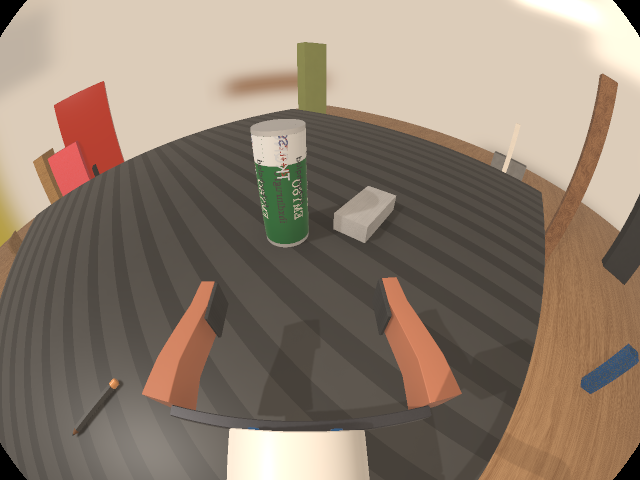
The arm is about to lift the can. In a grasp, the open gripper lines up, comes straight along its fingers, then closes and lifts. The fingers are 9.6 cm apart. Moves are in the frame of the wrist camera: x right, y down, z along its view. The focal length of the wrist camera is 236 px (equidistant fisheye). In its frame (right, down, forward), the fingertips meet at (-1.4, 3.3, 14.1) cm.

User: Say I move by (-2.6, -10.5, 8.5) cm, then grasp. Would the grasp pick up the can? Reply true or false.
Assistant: true
